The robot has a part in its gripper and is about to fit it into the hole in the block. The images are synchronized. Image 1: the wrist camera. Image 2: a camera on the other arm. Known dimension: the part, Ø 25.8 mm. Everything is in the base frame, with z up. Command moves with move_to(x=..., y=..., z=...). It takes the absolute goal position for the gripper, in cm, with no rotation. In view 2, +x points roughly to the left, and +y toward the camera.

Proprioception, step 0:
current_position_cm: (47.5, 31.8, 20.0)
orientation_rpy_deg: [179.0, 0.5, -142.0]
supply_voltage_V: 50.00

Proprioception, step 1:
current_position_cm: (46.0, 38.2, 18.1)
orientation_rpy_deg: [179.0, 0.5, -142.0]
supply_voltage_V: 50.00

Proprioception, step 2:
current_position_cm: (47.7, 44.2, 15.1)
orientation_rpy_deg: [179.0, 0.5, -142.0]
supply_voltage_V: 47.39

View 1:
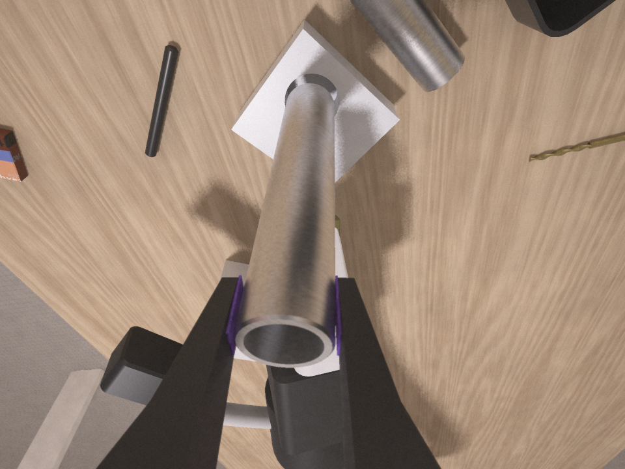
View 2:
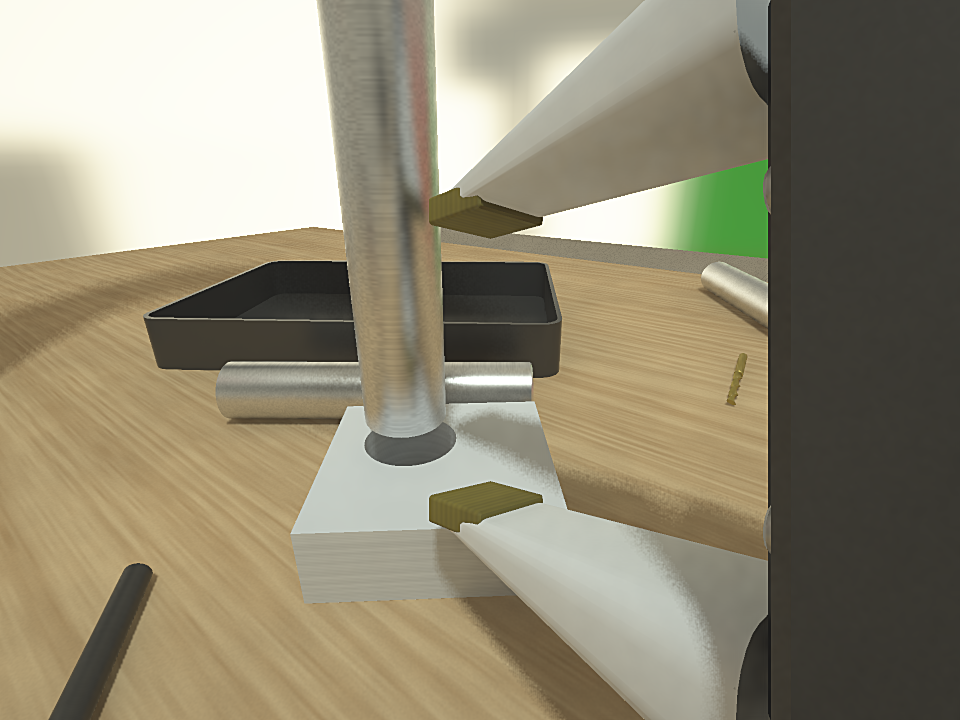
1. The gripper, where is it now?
(47.7, 44.2, 15.1)
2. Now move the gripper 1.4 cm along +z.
move_to(x=47.7, y=44.2, z=16.5)
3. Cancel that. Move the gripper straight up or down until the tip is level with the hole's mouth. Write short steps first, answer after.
Now at (47.7, 44.2, 15.1)
Move by (0.0, 0.0, -1.0)
x: 47.7 + 0.0 = 47.7
y: 44.2 + 0.0 = 44.2
z: 15.1 - 1.0 = 14.1
Answer: move_to(x=47.7, y=44.2, z=14.1)
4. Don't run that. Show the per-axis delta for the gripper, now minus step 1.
(1.7, 6.0, -3.0)
